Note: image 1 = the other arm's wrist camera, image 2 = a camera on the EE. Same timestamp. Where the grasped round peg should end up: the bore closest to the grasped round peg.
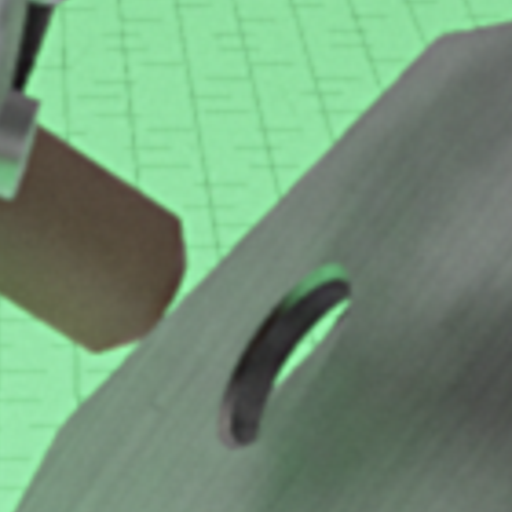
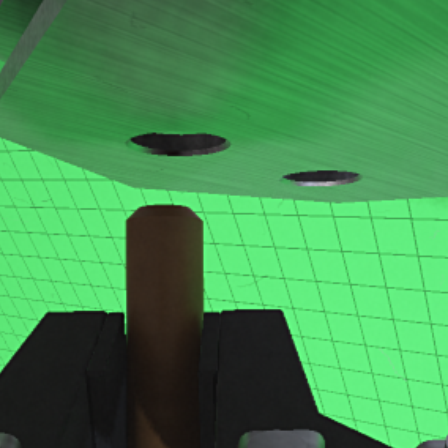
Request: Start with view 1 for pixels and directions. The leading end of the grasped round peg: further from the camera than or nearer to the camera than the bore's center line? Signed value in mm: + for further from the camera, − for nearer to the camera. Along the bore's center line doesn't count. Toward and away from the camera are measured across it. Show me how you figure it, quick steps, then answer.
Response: View 1: tip at (155, 298), bore at (282, 356)
View 2: tip at (164, 208), bore at (178, 144)
Let g be the gap along the axis, d the offset away from view 1's camera, and s the offset downward in view 1
s ≈ 1.2 mm
In view 1 it looks 8.0 mm out along the axis: 0.93 g + 0.36 d = 8.0
In view 2 it looks -1.8 mm across the axis (right is positive): -0.59 d + 0.81 s = -1.8
Solving: g = 6.8 mm, d = 4.7 mm
Final answer: 4.7
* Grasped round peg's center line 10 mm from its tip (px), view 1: (14, 207)
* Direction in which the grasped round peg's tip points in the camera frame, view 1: [0.80, 0.47, 0.36]
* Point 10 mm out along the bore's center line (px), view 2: (179, 230)
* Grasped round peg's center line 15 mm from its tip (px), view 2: (165, 331)
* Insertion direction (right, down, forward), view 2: [-0.01, -1.00, 0.03]
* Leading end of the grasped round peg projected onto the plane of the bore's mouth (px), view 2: (163, 153)
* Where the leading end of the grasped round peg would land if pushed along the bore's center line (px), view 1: (247, 358)
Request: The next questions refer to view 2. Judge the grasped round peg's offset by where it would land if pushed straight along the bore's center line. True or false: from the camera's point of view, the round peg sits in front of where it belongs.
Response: False
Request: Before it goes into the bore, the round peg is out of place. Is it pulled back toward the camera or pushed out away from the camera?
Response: Pushed out
